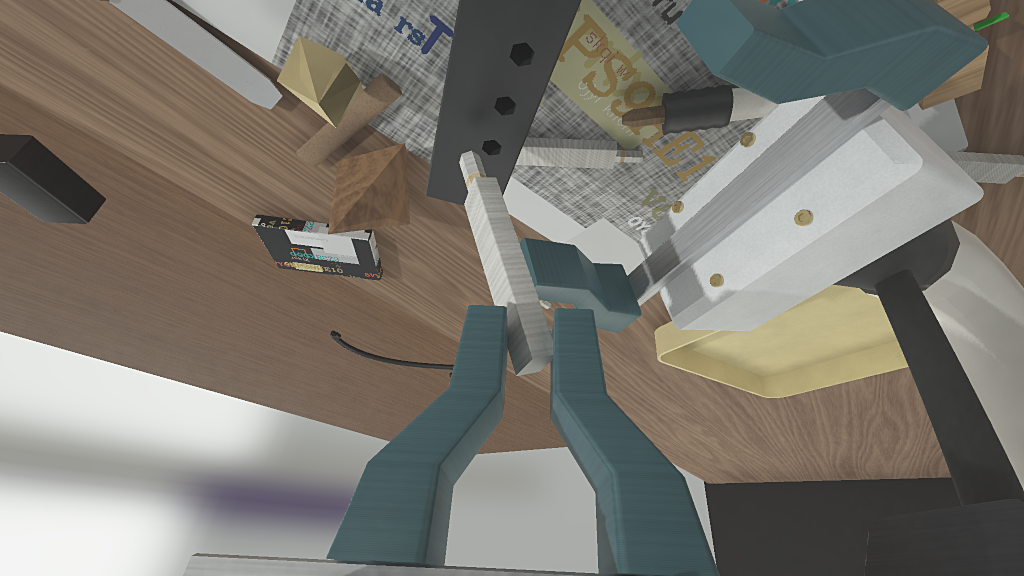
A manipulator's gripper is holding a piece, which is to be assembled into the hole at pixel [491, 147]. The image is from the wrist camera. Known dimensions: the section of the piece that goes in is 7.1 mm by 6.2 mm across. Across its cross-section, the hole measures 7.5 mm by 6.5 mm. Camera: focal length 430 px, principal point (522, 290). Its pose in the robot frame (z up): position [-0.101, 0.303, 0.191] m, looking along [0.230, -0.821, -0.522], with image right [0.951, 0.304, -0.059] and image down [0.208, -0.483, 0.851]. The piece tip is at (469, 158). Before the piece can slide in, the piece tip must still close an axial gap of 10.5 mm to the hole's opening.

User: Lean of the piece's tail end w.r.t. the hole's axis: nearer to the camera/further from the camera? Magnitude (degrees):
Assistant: Further, 2 degrees

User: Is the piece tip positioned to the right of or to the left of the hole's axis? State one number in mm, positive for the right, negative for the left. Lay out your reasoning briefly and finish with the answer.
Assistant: Tip at (469, 158), hole at (491, 147)
Gap along the axis ≈ 10.5 mm
Pushed straight in, it lands at (472, 137)
Its miss has a component of 20.5 px to the left
Scale that way ≈ 2.88 px/mm
Offset = 20.5 / 2.88 = 7.1 mm
Answer: -7.1

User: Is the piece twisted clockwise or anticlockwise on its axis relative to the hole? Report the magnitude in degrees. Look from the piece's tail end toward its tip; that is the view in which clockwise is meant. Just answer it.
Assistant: Clockwise, 2 degrees

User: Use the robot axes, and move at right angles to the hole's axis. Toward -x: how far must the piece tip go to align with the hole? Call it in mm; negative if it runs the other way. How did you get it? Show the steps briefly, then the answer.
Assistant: Move to the right ≈ 7.1 mm, along [0.99, 0.10, 0.00]
Move further from the camera ≈ 2.8 mm, along [0.10, -0.99, 0.00]
x: 7.1 × 0.99 + 2.8 × 0.1 = 7.3 mm
Answer: -7.3

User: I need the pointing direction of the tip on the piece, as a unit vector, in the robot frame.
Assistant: [-0.36, -0.01, -0.93]

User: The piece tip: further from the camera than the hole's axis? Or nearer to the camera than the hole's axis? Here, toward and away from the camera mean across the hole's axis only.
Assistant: Nearer

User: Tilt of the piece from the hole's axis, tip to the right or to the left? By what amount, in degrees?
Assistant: Left, 21 degrees

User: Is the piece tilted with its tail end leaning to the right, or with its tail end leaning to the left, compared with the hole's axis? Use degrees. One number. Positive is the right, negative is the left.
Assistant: 21

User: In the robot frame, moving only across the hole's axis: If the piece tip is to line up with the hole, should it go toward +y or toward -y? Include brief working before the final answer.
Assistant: Move to the right ≈ 7.1 mm, along [0.99, 0.10, 0.00]
Move further from the camera ≈ 2.8 mm, along [0.10, -0.99, 0.00]
y: 7.1 × 0.1 + 2.8 × -0.99 = -2.1 mm
Answer: -y

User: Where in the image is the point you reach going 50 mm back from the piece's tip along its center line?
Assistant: (511, 287)

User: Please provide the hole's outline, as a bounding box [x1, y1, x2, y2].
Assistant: [482, 139, 501, 155]

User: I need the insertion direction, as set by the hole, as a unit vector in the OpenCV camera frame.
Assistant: [0.06, -0.85, 0.52]

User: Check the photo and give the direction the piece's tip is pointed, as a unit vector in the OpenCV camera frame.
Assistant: [-0.29, -0.87, 0.41]
